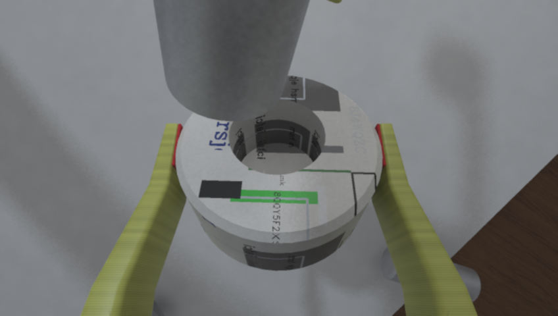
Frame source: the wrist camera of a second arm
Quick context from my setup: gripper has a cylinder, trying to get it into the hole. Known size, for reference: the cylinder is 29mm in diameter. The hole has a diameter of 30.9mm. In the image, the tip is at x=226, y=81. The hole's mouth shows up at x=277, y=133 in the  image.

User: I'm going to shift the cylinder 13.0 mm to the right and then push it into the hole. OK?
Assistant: No. Tilt the cylinder's back end 11° to the left and 4° further from the camera, pivoting on its tip. Then make that move, and push it straight in.
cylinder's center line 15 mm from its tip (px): x=230, y=29
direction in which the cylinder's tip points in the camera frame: [-0.20, 0.53, 0.83]
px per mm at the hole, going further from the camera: 2.4
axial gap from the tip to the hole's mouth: 22.9 mm
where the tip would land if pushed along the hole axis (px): x=236, y=137
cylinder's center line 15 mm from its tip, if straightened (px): x=216, y=26
